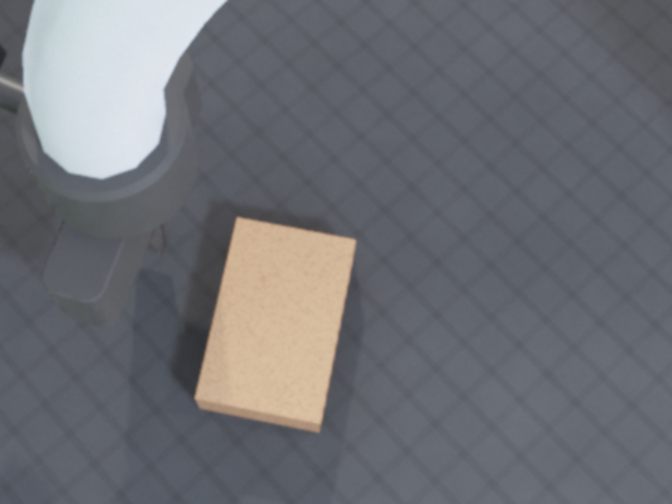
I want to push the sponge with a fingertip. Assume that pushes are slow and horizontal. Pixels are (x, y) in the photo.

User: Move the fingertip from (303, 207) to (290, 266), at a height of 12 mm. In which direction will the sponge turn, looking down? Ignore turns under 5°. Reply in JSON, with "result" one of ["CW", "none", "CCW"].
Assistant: {"result": "none"}

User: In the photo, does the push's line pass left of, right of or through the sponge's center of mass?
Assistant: Through it

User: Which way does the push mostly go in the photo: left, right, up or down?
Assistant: down
